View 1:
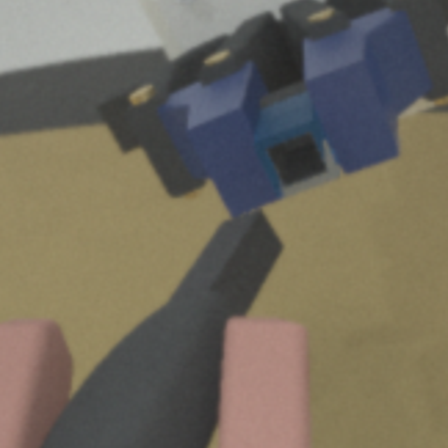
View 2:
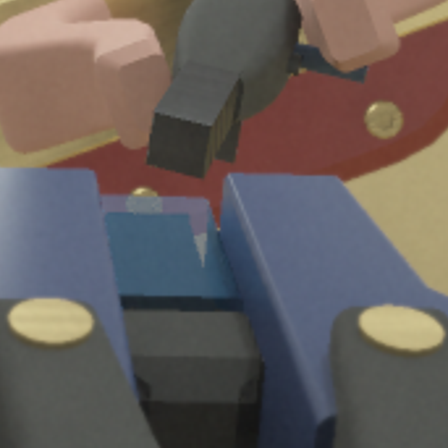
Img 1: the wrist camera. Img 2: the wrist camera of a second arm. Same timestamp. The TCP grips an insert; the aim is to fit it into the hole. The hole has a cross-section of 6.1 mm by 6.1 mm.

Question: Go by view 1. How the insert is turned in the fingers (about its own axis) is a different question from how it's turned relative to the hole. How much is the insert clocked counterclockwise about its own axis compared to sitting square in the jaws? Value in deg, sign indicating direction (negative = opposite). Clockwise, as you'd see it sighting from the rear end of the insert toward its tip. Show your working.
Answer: Across its tip, its midline runs from (242,213) to (265,251)
Square in the fingers, that would run from (253,213) to (254,251)
So it's rolled about 30° counterclockwise
Answer: 30

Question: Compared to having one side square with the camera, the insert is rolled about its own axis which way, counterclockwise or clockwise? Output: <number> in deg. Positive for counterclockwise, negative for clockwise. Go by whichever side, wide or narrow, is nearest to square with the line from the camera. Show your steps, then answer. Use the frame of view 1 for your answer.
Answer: Across its tip, its midline runs from (242,213) to (265,251)
Square to the camera, that would run from (233,220) to (274,245)
So it's rolled about 34° clockwise
Answer: -34

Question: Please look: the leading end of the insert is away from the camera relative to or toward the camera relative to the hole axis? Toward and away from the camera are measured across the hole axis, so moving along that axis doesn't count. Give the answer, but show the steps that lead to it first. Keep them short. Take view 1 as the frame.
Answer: View 1: tip at (254,232), hole at (297,160)
View 2: tip at (178,145), hole at (145,251)
Let g be the gap along the axis, d the offset away from view 1's camera, and s the offset to the right in view 1
s ≈ -4.8 mm
In view 1 it looks 8.0 mm out along the axis: 0.37 g + 0.93 d + 0.07 s = 8.0
In view 2 it looks 8.2 mm out along the axis: 0.48 g - 0.86 d - 0.15 s = 8.2
Solving: g = 18.5 mm, d = 1.6 mm
Answer: away

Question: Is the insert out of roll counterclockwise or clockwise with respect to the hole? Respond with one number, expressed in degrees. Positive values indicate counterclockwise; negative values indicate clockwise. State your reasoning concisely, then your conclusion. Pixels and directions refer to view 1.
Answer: Across its tip, its midline runs from (242,213) to (265,251)
Matched to the hole, that would run from (244,213) to (264,251)
So it's rolled about 5° counterclockwise
Answer: 5

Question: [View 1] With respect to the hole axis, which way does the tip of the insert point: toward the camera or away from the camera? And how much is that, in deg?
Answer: 10° toward

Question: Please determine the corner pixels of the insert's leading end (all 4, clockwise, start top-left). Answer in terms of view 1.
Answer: (223,219), (262,207), (285,245), (247,255)

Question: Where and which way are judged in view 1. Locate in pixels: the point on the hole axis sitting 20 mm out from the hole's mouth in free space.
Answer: (298,227)

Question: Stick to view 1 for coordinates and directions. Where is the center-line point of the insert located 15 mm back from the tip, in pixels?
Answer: (199,320)

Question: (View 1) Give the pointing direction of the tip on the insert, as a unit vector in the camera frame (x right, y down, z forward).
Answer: [0.32, -0.70, 0.64]

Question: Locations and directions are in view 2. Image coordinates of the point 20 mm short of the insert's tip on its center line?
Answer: (220,73)

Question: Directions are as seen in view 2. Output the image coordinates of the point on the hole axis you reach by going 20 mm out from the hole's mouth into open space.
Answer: (118,143)

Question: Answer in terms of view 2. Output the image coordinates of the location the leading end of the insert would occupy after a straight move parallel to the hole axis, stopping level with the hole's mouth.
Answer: (211,246)

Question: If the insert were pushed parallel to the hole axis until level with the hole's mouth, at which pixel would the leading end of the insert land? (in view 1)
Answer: (261,170)

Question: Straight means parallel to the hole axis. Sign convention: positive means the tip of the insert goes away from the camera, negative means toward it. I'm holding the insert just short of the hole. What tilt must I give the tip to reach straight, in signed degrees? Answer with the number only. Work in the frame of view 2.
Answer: 8

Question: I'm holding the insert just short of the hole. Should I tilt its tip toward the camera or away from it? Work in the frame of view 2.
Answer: Away from the camera.
